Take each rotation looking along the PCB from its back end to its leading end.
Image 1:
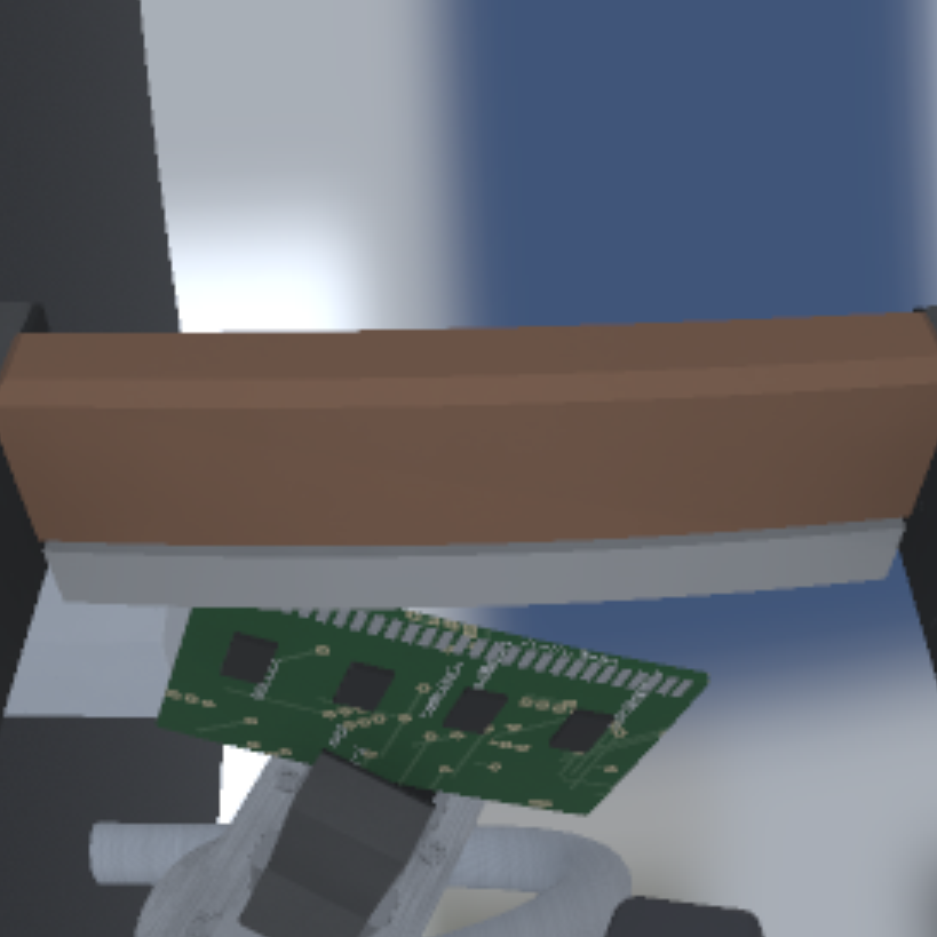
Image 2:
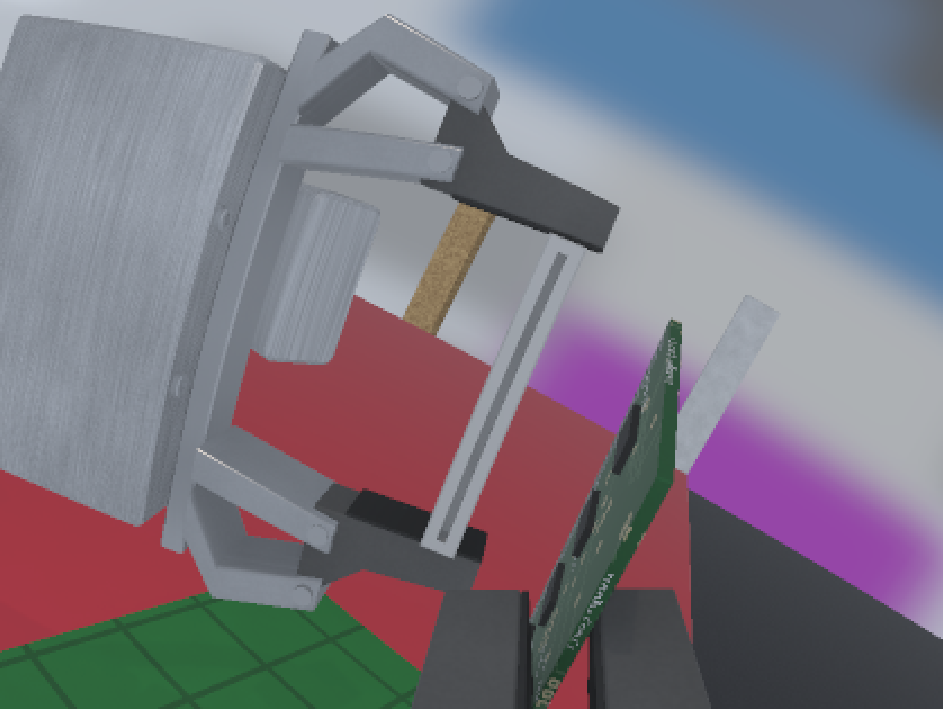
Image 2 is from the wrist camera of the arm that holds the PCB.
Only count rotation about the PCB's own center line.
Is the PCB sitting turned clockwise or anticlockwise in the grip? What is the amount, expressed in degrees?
clockwise, 19 degrees
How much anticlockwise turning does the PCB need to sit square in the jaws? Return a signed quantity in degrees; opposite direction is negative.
19
